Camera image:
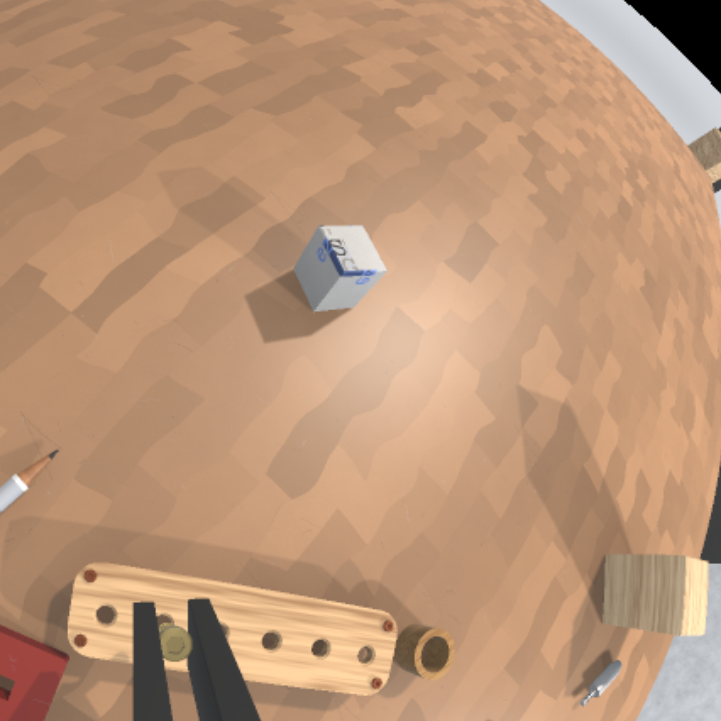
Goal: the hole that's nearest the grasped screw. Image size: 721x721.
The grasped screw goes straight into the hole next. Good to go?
Yes. It's lined up and straight, so push it straight in.
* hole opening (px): (162, 624)
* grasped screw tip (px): (166, 631)
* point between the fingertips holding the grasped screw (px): (171, 634)
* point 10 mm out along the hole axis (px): (164, 628)
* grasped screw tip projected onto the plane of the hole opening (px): (162, 624)
